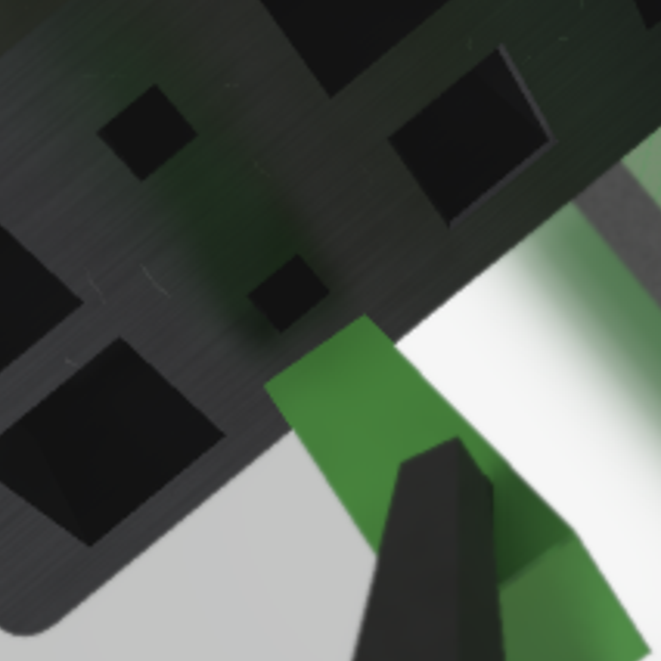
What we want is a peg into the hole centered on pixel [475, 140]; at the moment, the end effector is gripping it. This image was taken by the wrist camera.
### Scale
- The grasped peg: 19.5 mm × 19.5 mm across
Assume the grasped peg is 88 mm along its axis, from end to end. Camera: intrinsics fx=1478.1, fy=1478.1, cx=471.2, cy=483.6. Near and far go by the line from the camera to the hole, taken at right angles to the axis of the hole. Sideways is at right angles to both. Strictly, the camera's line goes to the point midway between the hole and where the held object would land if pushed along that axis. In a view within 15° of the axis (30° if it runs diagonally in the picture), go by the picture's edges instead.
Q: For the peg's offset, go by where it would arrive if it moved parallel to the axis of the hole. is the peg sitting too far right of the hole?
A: no
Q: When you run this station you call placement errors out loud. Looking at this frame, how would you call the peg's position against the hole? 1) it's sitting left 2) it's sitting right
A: 1
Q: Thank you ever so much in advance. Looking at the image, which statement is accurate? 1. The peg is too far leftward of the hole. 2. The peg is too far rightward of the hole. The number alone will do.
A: 1
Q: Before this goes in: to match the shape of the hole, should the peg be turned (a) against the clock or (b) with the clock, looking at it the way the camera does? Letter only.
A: a
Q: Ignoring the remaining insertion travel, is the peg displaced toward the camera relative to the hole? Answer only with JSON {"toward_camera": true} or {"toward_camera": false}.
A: {"toward_camera": false}
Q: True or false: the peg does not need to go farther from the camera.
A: True
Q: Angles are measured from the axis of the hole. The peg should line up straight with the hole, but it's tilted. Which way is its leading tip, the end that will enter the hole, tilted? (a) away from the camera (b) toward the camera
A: a
